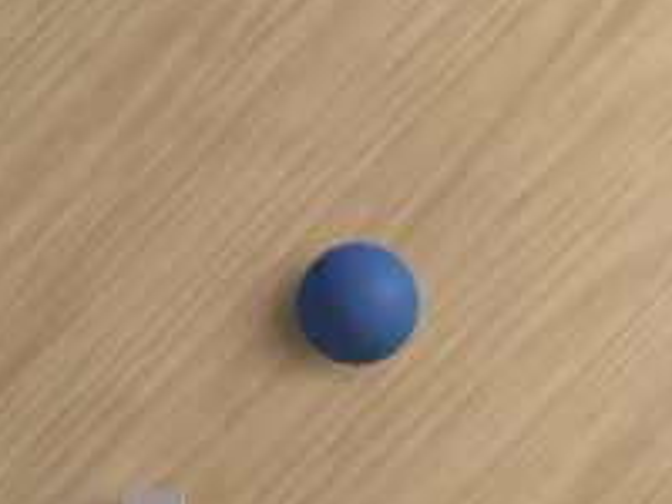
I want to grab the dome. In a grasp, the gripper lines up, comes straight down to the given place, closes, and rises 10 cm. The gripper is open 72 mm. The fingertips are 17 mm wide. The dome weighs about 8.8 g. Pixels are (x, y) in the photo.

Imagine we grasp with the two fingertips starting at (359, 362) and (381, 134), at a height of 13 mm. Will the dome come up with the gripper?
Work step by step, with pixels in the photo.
Way in: clear.
The fingers overlap it by 6 mm from their tips.
They meet a corner or a slope.
That's too steep for friction to hold.
Answer: No
